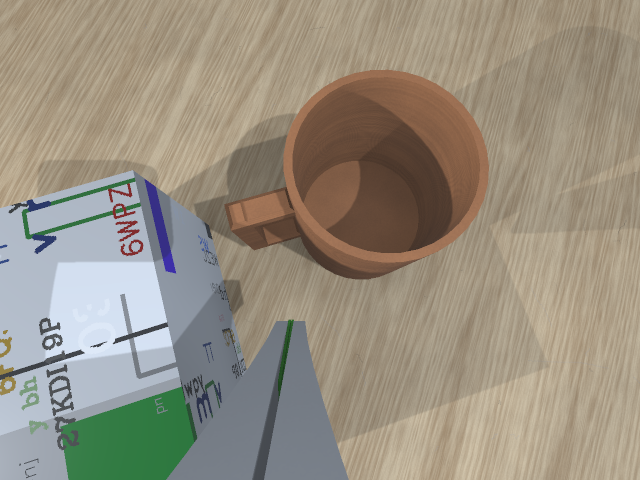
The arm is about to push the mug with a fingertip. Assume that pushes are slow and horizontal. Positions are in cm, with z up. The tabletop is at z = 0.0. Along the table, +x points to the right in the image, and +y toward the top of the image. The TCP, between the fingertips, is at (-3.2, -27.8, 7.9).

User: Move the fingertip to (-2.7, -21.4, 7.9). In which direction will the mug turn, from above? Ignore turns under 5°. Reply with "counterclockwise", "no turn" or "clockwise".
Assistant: clockwise
